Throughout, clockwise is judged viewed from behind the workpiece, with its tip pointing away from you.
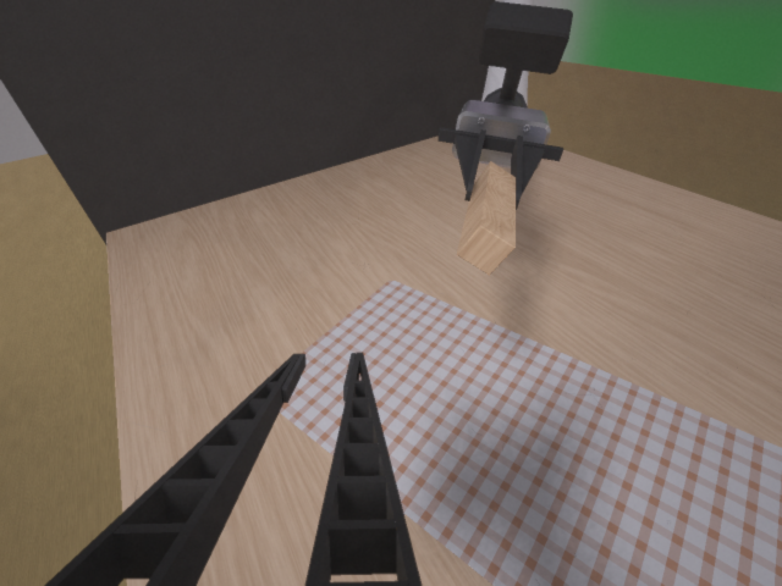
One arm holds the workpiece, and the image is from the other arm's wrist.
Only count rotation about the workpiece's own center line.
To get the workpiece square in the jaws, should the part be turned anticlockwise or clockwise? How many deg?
23° clockwise
